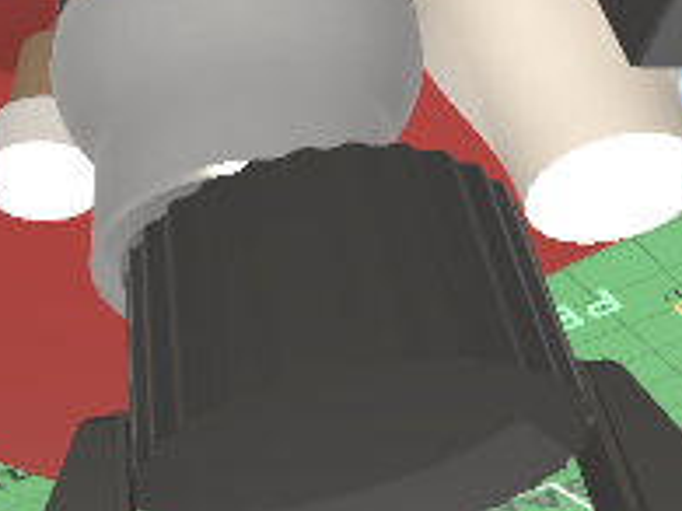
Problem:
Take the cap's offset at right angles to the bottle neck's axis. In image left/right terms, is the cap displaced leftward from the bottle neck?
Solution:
No
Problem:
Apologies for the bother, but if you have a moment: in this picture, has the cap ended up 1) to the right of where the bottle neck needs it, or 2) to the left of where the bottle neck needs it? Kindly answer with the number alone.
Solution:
1
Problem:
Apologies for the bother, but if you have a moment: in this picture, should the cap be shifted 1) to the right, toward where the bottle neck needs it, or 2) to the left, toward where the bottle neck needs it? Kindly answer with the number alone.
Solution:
2
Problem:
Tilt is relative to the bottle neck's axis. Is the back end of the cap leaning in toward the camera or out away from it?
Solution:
away
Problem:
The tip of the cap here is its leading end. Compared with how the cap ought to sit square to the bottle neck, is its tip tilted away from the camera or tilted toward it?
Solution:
Toward it
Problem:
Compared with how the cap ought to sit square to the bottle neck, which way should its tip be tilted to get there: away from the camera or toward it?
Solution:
Away from the camera
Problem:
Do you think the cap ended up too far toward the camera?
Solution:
Yes
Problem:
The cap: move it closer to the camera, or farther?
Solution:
Farther
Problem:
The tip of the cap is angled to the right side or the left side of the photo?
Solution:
It is angled to the left side.
